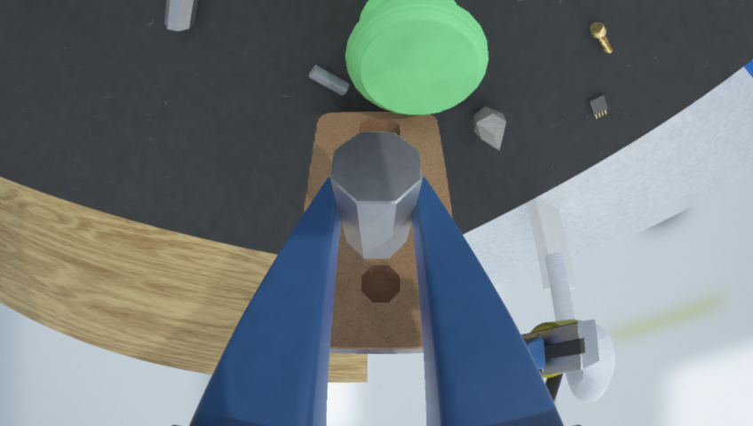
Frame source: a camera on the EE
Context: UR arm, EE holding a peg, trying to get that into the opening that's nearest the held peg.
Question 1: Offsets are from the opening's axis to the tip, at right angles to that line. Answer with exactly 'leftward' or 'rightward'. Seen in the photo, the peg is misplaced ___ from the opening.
leftward
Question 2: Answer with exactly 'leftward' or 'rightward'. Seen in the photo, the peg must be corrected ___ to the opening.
rightward
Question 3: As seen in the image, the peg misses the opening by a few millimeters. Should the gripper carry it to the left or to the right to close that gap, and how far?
To the right, 1.8 mm
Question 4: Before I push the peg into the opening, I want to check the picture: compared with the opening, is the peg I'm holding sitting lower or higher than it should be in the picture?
higher
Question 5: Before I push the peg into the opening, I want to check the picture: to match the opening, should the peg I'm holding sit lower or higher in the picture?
lower
